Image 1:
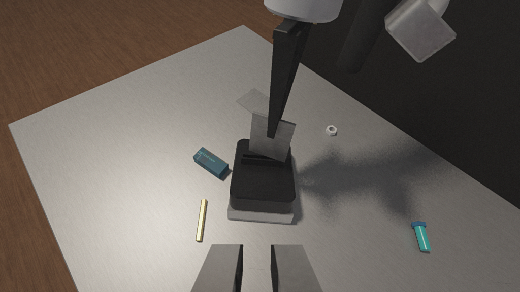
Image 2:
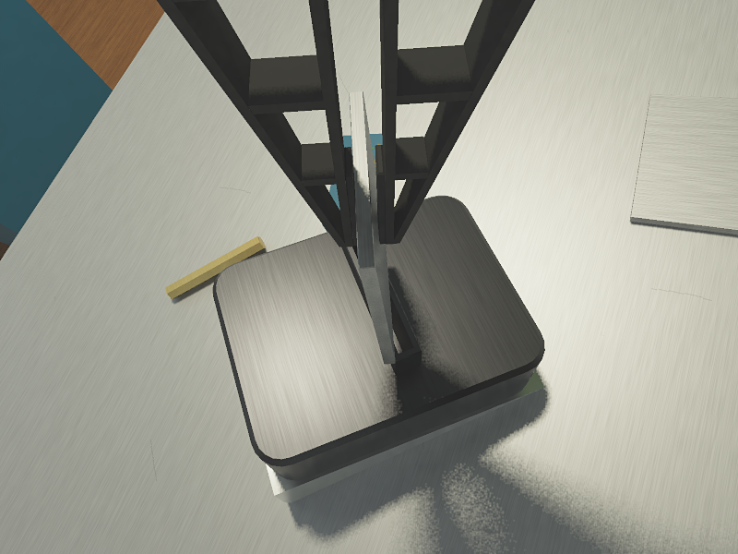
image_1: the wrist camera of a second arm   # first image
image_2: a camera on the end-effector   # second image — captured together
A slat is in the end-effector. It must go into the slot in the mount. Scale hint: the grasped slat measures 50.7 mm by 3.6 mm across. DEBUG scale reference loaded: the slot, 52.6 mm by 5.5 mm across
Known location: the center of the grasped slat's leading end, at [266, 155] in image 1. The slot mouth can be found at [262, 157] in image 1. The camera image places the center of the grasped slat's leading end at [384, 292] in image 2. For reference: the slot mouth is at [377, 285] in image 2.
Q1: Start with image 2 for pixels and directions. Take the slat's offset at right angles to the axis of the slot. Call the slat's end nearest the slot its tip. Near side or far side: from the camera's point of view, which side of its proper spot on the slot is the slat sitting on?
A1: Near side
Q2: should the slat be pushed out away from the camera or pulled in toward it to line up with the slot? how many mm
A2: pushed out away from the camera, 4.9 mm
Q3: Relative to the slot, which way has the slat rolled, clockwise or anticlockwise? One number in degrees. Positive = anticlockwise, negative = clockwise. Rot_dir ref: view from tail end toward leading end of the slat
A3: -17.6
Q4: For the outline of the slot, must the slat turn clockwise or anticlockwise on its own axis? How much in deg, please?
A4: 17.6 degrees anticlockwise
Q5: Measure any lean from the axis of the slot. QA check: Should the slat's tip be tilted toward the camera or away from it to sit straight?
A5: The tip should be tilted 2.6° toward the camera.
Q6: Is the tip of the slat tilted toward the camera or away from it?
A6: away
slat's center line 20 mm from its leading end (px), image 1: [268, 145]
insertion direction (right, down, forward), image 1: [-0.07, 0.72, 0.69]
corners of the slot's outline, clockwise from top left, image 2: [345, 230], [359, 225], [414, 347], [398, 353]
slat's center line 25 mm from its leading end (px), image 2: [377, 256]
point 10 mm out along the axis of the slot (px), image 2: [376, 270]
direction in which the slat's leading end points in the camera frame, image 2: [0.11, 0.45, 0.89]
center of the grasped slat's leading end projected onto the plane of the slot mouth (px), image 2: [384, 297]
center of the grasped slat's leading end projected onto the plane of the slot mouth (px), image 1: [266, 157]
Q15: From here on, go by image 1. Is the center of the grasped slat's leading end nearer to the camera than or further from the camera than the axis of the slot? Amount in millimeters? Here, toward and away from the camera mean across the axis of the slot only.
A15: 1.0 mm further
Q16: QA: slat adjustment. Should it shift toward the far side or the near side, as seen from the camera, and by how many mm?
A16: Near side, 1.0 mm
